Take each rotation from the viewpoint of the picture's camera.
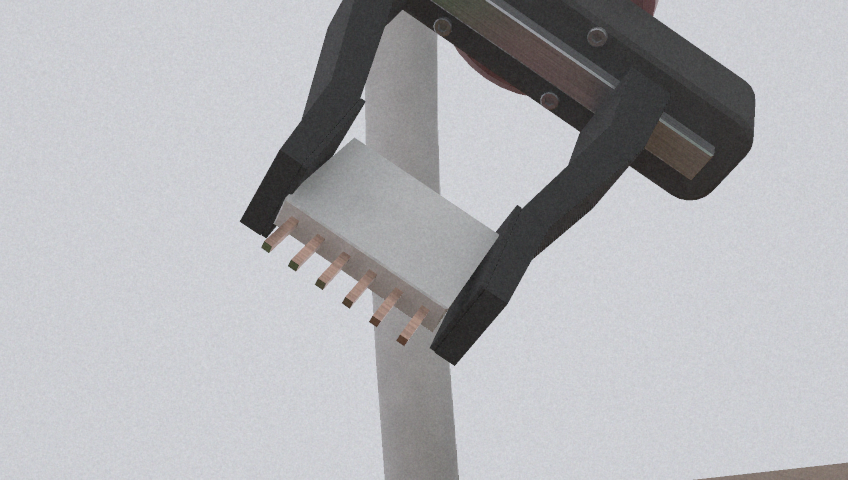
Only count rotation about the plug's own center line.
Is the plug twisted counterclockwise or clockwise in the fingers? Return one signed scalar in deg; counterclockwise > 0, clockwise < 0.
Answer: 4
